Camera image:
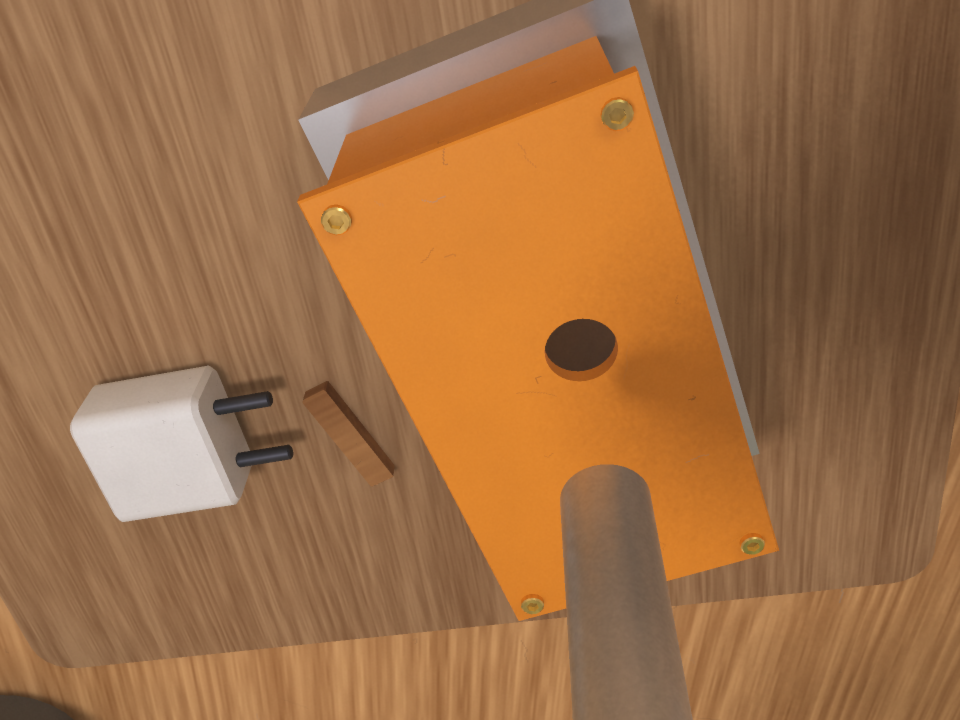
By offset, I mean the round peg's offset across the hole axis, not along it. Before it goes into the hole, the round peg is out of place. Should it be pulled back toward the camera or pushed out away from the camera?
Pulled back
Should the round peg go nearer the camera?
Yes
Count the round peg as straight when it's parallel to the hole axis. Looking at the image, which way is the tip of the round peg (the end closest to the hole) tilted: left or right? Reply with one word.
right
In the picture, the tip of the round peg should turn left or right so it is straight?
left
